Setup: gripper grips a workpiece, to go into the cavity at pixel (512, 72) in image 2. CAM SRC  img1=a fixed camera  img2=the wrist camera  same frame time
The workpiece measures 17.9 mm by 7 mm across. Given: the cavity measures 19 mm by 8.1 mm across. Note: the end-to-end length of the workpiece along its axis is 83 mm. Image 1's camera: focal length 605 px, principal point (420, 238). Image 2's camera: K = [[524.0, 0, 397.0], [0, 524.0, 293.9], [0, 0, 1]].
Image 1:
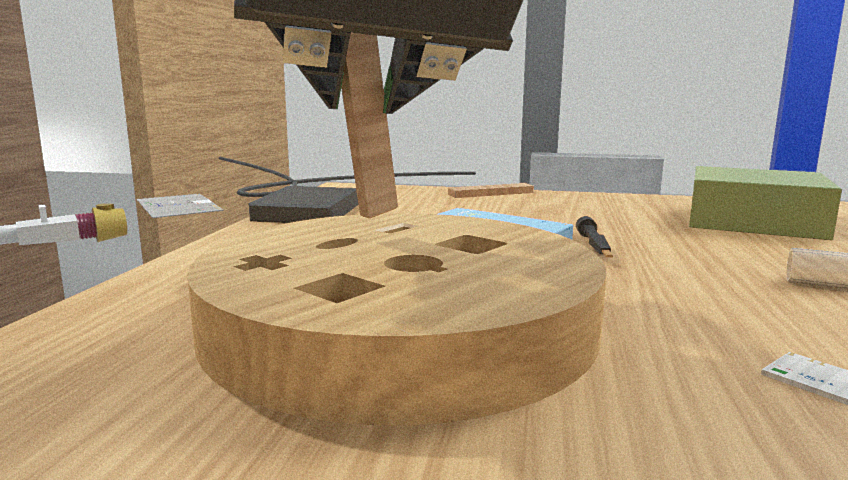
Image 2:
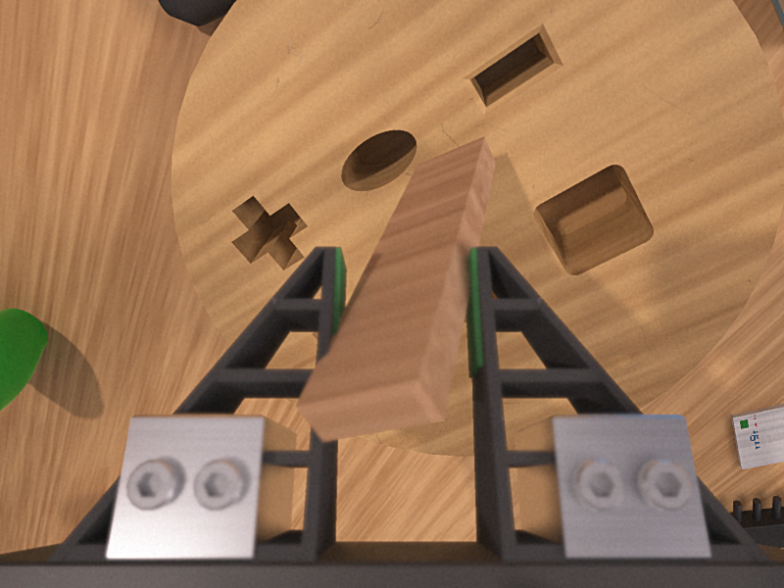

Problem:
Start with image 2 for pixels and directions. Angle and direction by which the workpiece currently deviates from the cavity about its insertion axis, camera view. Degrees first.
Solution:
7° clockwise
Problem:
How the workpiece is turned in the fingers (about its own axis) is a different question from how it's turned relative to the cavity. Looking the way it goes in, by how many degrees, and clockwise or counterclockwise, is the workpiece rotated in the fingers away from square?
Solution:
It's rotated 28° counterclockwise away from square.
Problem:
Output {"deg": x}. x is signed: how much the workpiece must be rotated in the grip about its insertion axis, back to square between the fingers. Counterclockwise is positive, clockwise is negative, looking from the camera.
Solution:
{"deg": -28}
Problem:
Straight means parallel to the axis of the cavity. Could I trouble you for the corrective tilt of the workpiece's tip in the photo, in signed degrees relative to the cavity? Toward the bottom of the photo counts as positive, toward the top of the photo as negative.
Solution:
+5°
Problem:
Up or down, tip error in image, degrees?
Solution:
Up 5°
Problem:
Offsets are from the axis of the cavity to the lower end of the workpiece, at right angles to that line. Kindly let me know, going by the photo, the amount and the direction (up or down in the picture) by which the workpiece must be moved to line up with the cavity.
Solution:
Up, 18.9 mm
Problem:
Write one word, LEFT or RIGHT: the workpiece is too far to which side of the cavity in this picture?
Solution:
LEFT
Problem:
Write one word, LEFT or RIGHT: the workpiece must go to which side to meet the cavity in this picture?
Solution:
RIGHT
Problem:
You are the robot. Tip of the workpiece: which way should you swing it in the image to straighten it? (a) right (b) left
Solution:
b
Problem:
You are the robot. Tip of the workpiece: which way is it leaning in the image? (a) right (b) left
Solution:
a
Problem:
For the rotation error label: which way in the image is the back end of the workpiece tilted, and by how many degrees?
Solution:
Left, 8°
